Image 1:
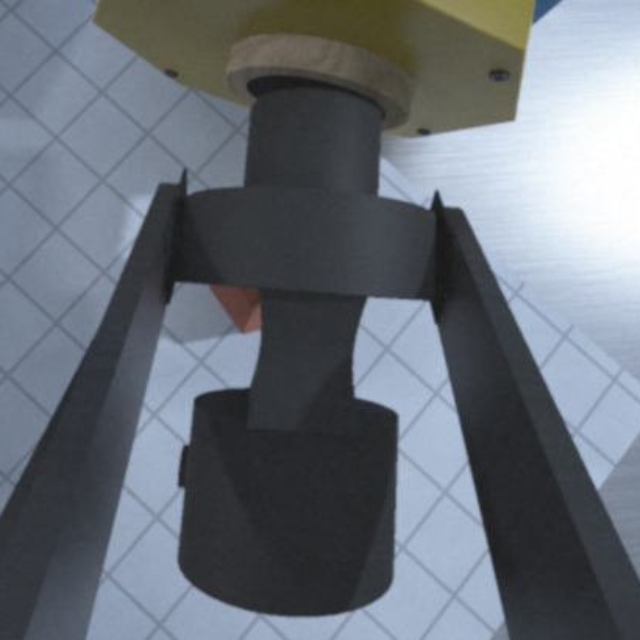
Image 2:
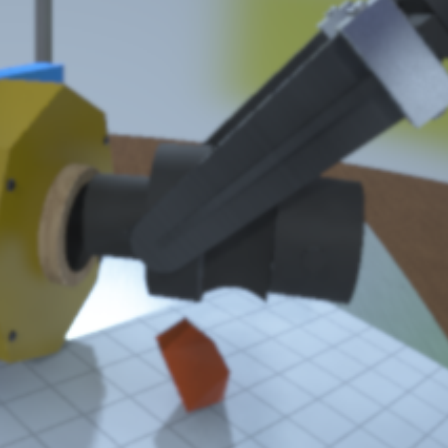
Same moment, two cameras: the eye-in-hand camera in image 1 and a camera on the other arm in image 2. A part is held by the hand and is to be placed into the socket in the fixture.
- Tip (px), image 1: (316, 110)
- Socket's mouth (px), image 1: (315, 102)
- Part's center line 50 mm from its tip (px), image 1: (301, 320)
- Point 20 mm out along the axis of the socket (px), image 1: (298, 178)
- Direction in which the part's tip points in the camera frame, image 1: [0.07, -0.98, 0.21]
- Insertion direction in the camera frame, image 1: [0.22, -0.96, 0.15]
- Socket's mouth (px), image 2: (84, 227)
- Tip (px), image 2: (93, 214)
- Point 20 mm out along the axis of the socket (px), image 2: (133, 237)
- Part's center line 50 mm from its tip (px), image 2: (225, 226)
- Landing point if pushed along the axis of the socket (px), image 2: (85, 212)
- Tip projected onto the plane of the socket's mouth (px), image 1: (319, 96)

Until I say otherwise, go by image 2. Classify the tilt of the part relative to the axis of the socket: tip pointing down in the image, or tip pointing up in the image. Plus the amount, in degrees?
Down, 6°

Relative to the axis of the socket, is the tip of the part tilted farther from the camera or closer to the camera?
Closer

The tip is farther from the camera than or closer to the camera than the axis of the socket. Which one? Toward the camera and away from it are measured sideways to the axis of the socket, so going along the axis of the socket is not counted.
Closer

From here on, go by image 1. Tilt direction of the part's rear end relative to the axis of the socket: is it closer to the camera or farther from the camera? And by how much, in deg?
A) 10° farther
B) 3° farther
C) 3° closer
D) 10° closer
C
